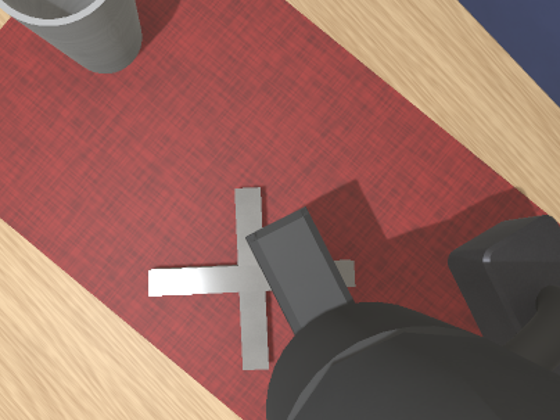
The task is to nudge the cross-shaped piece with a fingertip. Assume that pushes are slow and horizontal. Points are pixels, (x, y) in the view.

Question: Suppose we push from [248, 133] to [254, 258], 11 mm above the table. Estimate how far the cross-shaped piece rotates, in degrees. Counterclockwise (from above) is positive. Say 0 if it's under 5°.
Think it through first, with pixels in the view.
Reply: In the view, it goes mostly down.
The center of mass is at [251, 277].
The push's line passes through the center of mass.
Pushing down, through the center of mass, slides it with almost no turn.
Answer: 0
